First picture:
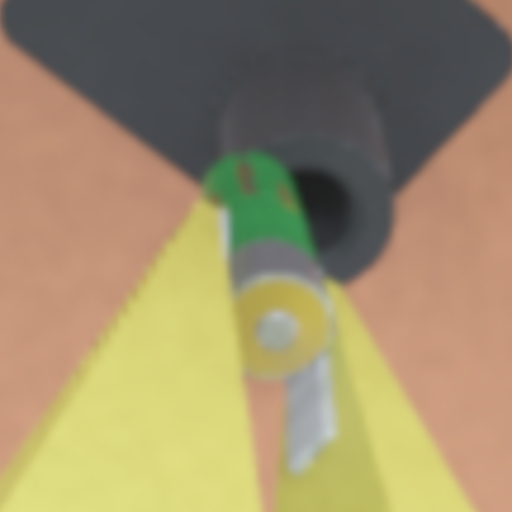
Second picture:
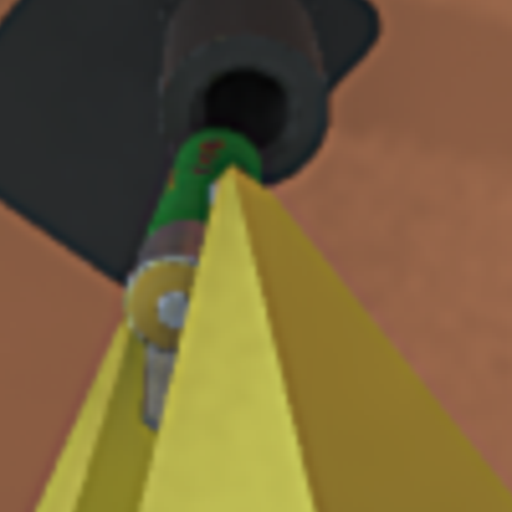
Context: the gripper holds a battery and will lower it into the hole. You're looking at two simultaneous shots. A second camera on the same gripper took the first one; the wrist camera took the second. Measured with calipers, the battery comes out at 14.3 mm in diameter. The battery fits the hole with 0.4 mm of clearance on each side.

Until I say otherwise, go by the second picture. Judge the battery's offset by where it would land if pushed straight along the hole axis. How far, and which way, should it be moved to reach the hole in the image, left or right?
5 mm right

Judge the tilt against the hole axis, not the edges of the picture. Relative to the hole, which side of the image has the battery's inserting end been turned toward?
Right

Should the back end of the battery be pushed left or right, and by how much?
Right, 7°

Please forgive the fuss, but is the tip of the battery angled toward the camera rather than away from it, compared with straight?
No

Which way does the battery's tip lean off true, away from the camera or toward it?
Away

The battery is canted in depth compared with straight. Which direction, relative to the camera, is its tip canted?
Away from the camera

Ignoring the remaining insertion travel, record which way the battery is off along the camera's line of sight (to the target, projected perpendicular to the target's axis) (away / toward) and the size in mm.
Away, 9 mm

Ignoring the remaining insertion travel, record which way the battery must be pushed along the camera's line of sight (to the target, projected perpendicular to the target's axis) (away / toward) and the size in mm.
Toward, 9 mm
